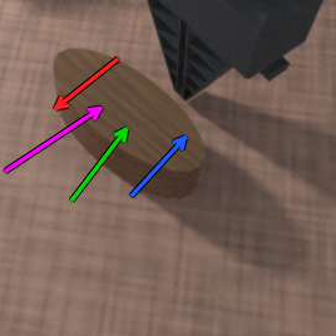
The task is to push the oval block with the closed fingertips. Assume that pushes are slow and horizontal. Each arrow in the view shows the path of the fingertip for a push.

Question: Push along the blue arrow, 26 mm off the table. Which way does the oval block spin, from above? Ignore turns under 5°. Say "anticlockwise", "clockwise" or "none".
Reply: anticlockwise
